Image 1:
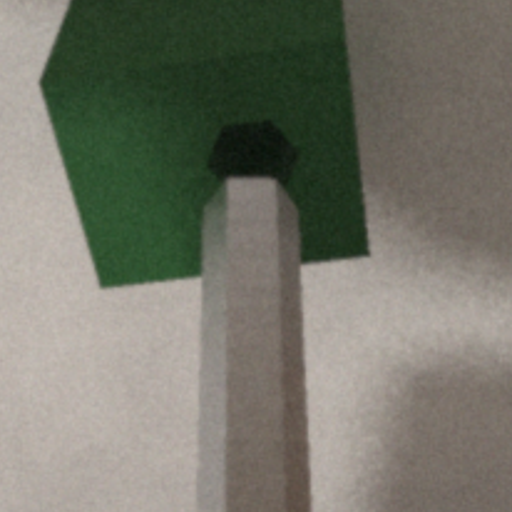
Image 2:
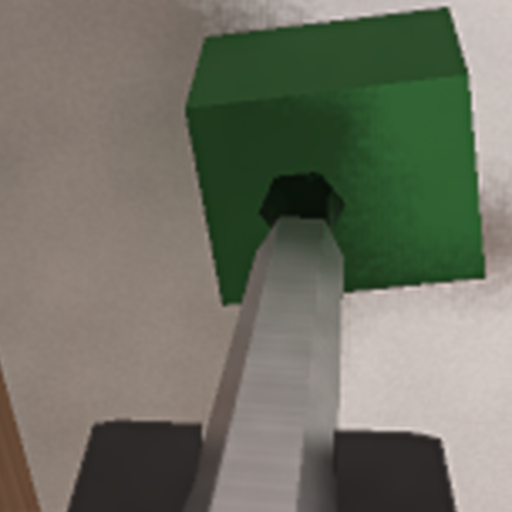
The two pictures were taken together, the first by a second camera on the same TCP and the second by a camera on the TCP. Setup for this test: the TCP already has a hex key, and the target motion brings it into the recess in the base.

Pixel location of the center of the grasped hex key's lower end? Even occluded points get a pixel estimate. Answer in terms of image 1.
(250, 205)

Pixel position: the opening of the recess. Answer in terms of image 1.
(253, 160)

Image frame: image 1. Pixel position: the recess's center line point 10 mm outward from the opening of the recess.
(251, 212)

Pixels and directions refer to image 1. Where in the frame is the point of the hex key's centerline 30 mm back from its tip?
(253, 477)

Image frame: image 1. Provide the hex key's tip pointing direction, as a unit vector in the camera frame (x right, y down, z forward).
[-0.02, -0.80, 0.60]

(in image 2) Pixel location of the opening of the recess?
(302, 208)

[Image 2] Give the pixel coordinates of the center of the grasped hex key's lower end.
(300, 253)

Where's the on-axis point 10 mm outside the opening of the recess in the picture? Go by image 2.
(299, 254)

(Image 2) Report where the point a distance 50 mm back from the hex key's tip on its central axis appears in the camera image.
(263, 489)

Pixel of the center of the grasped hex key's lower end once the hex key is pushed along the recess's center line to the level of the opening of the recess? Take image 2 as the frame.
(302, 211)

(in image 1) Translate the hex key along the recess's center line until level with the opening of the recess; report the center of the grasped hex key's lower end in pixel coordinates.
(252, 157)

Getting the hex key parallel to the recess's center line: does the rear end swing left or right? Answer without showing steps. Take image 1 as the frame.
Left

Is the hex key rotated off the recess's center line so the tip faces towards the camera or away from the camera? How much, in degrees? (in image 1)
Towards, 12.9°

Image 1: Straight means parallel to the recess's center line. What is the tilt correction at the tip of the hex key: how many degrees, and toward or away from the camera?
12.9° away from the camera

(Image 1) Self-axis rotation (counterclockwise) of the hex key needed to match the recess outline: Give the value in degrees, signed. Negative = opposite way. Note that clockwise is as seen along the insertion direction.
+10.5
